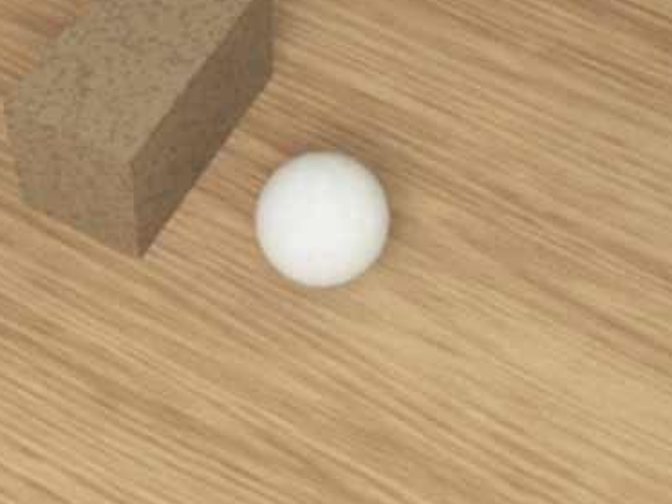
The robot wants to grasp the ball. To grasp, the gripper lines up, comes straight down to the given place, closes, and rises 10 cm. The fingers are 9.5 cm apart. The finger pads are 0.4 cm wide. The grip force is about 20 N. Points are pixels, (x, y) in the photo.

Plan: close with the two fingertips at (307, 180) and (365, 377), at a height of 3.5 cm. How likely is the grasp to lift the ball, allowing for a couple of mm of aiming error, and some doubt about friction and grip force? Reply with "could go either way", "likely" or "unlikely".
unlikely
